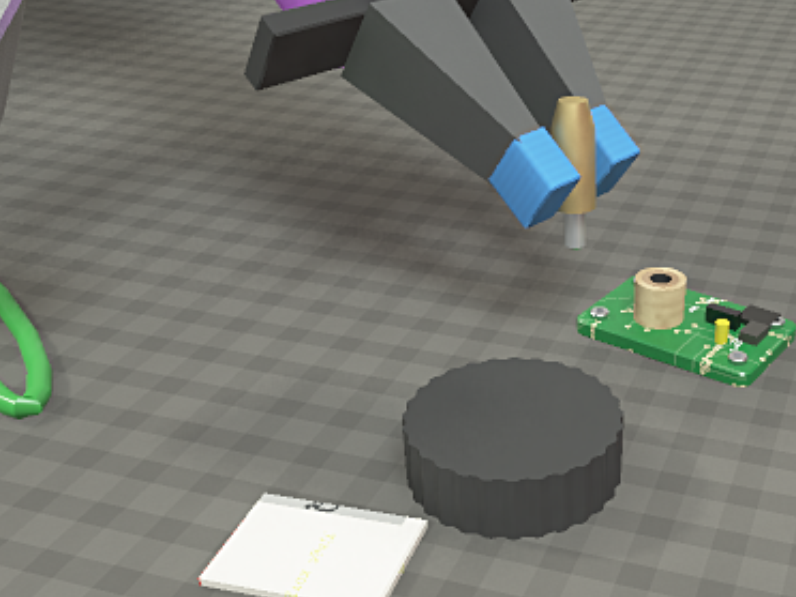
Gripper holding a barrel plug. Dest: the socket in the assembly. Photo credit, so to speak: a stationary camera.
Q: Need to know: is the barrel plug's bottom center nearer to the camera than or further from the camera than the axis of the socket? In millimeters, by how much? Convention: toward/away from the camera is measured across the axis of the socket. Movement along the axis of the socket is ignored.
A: 11.3 mm nearer
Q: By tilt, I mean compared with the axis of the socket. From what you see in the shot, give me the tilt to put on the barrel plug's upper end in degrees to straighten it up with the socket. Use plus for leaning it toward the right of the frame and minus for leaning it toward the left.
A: 1.6°
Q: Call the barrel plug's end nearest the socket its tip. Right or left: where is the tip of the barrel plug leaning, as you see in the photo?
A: right
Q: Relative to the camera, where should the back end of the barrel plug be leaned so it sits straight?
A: Toward the camera
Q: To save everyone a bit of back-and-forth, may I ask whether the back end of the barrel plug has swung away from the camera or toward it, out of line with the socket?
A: Away
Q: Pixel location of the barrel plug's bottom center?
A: [574, 247]
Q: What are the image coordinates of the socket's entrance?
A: [660, 278]
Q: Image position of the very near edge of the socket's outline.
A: [660, 283]
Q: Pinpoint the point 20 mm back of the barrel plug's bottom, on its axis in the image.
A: [573, 172]
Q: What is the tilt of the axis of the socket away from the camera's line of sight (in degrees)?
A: 63.2
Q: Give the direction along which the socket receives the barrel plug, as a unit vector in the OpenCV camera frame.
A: [-0.02, 0.83, 0.55]
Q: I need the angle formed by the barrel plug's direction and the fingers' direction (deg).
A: 49.4
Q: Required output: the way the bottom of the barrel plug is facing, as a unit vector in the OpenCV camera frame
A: [0.00, 0.87, 0.49]
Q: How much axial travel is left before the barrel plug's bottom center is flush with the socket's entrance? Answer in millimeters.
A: 13.9 mm
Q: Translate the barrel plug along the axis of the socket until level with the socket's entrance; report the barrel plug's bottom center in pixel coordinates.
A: [574, 294]
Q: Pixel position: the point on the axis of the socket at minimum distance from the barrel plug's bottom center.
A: [663, 232]
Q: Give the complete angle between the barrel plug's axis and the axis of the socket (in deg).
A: 4.6
